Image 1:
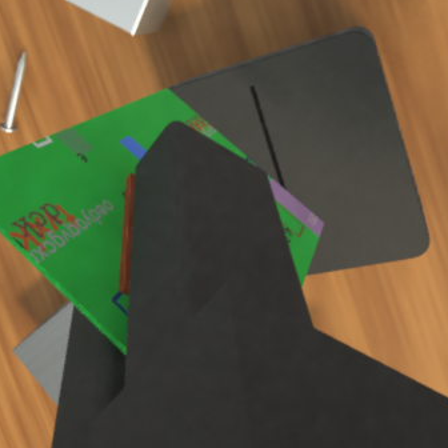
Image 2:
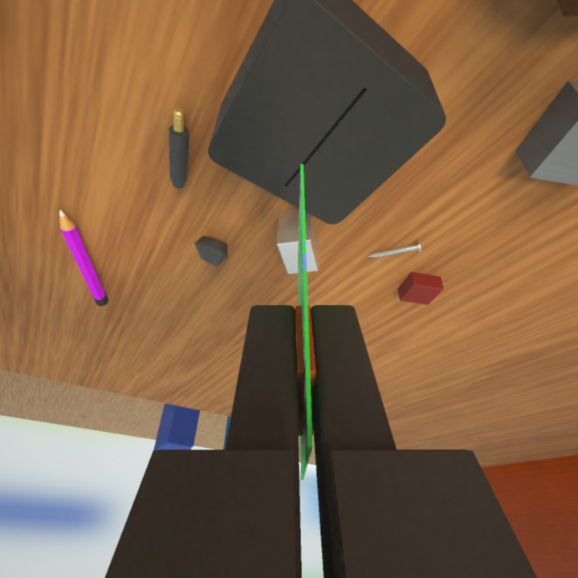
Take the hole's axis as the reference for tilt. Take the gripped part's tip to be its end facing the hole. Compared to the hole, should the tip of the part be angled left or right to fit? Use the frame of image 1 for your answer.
Left.
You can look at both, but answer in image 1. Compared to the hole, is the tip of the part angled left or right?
Right.
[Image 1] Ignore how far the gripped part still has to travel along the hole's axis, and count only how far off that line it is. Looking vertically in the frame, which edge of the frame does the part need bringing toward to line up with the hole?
The bottom edge
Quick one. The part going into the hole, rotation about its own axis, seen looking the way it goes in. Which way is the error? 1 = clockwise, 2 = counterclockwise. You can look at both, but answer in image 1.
2
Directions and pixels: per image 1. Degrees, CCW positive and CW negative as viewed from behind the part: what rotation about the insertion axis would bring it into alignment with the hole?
-33.6°
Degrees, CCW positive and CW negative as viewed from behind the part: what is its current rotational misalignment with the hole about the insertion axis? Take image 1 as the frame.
33.6°
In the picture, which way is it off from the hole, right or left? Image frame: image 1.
left
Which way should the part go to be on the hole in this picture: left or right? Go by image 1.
right
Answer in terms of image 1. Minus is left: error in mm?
-4 mm
